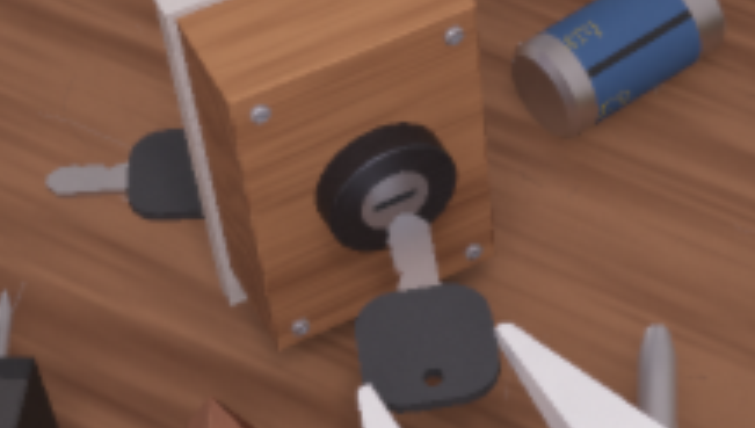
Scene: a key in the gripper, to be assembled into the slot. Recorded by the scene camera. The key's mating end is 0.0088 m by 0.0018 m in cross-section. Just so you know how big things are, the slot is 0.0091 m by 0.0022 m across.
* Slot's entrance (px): (395, 200)
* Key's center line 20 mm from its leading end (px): (418, 296)
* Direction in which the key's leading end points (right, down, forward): [-0.18, -0.75, 0.63]
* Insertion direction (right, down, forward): [-0.49, -0.64, 0.59]
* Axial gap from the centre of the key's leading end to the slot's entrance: 3.7 mm
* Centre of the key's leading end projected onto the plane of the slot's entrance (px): (396, 204)
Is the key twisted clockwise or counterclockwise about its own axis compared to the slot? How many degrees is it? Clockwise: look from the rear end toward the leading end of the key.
Hard to tell from this view: somewhere between 11.0 degrees clockwise and 19.0 degrees counterclockwise. A closer look or another angle would help.
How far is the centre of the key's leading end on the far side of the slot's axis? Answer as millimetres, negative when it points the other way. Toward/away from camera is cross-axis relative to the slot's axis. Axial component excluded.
1.5
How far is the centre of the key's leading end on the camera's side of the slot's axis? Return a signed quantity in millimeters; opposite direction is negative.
-1.5
